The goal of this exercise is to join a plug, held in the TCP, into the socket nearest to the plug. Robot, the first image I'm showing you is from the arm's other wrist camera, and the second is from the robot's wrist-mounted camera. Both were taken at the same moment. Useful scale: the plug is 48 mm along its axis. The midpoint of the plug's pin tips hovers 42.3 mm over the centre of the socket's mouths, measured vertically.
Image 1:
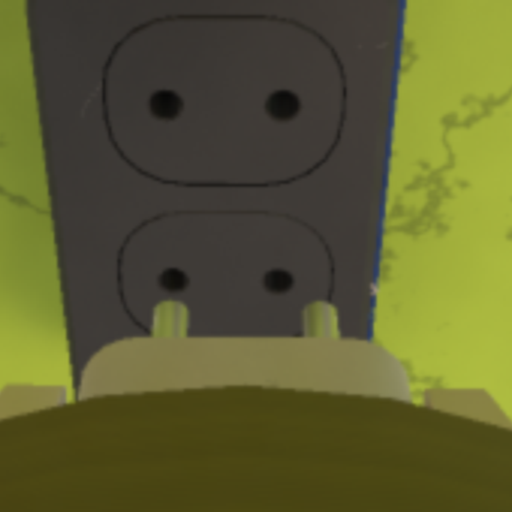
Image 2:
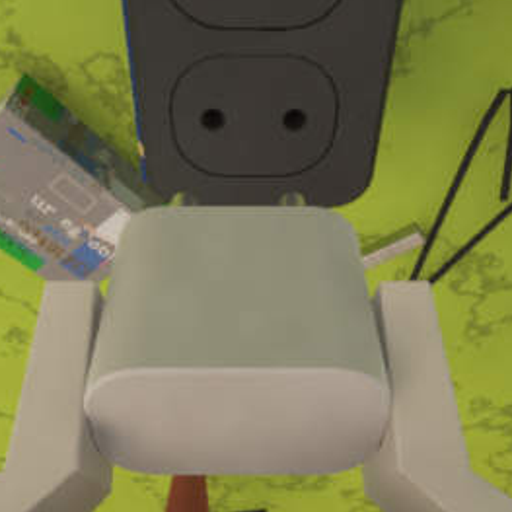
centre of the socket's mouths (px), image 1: [224, 105]
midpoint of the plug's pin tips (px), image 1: [245, 311]
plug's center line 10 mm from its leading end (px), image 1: [245, 366]
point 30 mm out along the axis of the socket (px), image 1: [219, 212]
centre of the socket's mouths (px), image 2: [253, 120]
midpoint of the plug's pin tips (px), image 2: [238, 200]
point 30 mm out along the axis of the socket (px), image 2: [256, 193]
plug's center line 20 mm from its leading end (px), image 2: [238, 275]
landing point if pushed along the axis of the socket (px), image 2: [238, 92]
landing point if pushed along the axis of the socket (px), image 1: [246, 142]
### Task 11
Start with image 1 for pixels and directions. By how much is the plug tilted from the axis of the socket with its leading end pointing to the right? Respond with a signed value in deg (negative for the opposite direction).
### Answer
0
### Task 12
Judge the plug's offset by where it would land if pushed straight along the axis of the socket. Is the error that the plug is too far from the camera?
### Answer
Yes
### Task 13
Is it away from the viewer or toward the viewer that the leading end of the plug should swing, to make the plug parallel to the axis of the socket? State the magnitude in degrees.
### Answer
0°
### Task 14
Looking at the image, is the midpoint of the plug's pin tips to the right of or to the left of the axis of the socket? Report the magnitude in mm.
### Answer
3.8 mm right
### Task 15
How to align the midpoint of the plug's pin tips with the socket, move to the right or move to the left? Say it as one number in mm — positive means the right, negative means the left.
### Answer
-3.8
